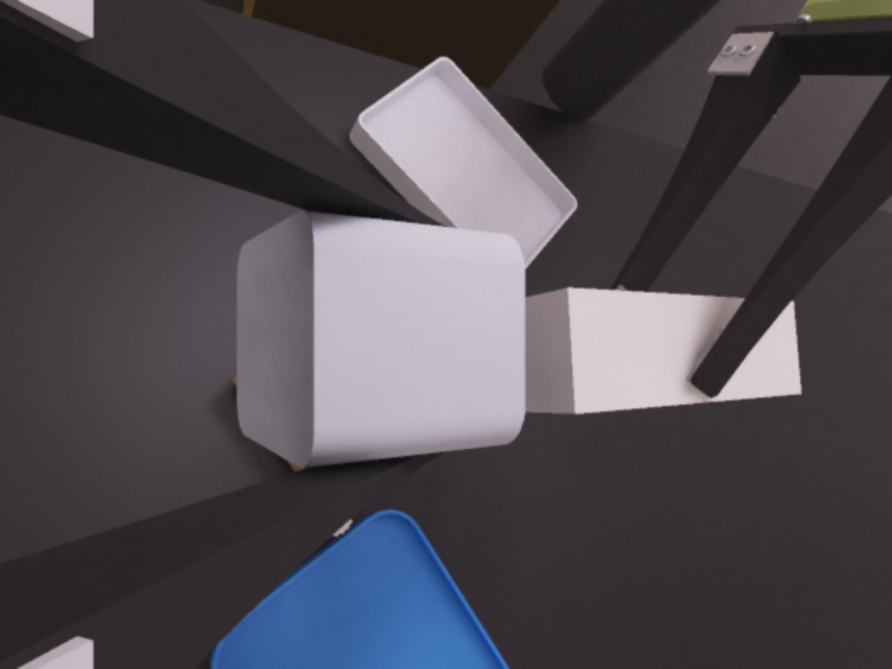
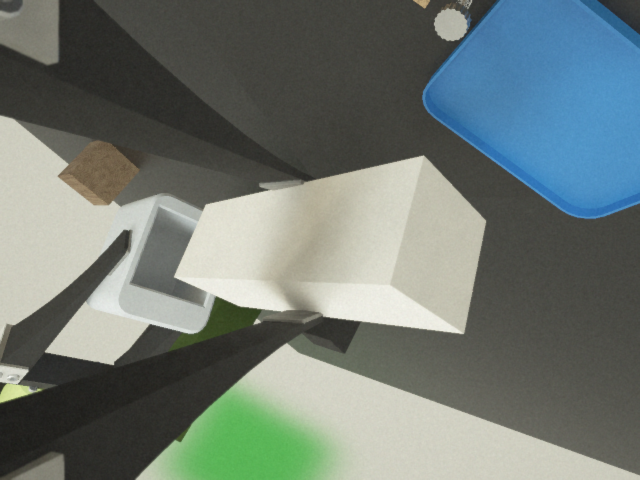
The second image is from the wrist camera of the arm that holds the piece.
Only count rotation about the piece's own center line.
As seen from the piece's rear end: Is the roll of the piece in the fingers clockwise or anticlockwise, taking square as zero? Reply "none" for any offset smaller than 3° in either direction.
Clockwise
